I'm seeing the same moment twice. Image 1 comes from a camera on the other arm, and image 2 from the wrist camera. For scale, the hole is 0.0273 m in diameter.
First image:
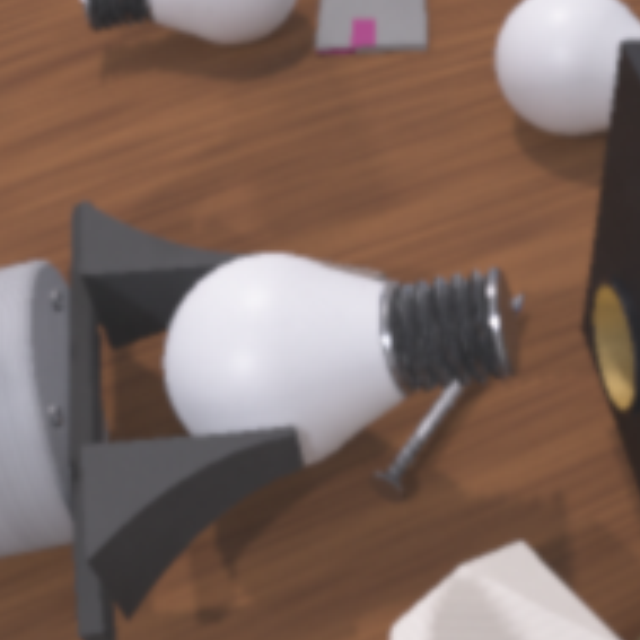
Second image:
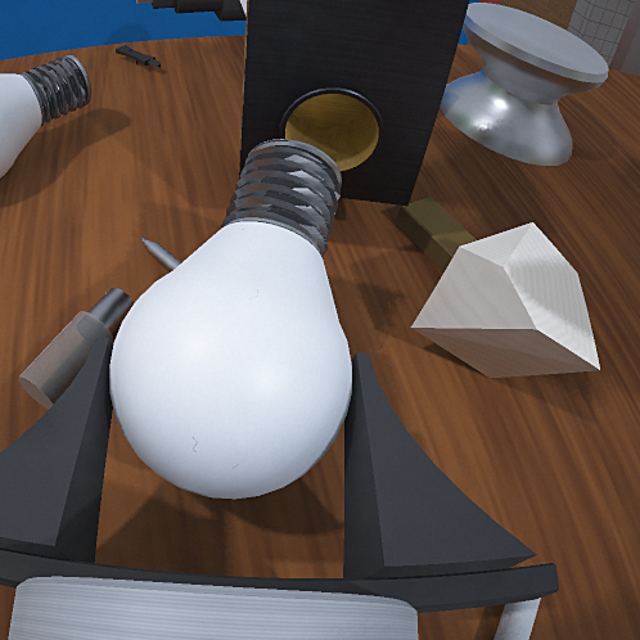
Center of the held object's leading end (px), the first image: (508, 321)
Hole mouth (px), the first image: (613, 347)
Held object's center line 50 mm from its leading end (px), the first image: (299, 357)
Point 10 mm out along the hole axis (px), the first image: (569, 354)
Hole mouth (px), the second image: (332, 134)
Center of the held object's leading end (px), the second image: (294, 171)
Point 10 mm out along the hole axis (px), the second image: (334, 153)
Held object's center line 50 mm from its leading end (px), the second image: (239, 348)
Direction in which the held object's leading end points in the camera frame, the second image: [0.29, -0.88, 0.37]
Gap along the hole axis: 20.9 mm
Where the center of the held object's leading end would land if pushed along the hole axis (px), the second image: (293, 128)
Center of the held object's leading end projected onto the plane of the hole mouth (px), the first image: (599, 307)

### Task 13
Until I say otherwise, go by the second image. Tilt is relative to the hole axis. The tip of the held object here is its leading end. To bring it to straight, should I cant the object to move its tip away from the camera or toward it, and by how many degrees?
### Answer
Tip away from the camera, 13°

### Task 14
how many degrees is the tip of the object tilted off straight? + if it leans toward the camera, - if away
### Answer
+13°

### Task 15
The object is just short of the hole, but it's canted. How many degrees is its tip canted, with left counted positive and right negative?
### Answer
-14°

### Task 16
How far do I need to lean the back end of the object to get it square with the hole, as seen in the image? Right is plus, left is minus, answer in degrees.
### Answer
14°

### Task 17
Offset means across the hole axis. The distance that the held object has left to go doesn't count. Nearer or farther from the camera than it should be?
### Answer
nearer

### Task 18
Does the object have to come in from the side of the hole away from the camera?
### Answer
No

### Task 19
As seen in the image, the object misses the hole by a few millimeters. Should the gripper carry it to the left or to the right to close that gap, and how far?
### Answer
To the right, 10.9 mm

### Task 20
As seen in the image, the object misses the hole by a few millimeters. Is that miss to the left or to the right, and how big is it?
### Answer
To the left, 10.9 mm

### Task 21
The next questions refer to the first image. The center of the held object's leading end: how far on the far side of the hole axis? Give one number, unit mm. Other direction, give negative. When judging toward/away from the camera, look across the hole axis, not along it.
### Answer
+6.4

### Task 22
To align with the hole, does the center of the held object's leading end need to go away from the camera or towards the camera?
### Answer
Towards
